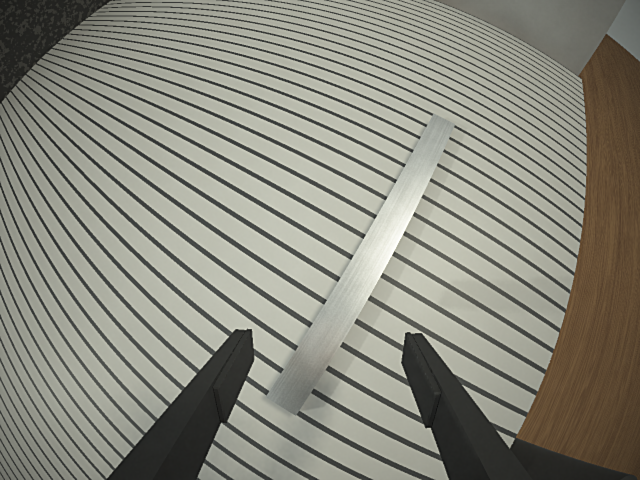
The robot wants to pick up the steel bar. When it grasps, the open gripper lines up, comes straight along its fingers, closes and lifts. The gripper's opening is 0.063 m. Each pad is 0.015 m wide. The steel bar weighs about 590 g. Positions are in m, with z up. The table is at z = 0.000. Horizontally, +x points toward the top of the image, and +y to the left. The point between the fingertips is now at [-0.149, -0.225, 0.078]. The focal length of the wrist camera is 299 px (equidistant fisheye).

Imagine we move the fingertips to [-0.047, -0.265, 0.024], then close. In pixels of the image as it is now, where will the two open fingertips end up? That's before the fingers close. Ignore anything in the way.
[339, 192] and [427, 195]

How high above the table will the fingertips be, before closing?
0.024 m

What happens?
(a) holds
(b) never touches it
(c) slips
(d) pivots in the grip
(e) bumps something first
b

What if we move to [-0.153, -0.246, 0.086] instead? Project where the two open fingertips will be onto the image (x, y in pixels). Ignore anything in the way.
[301, 355] and [456, 352]

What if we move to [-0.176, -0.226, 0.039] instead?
[271, 393] and [387, 396]

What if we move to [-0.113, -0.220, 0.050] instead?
[259, 278] and [377, 281]
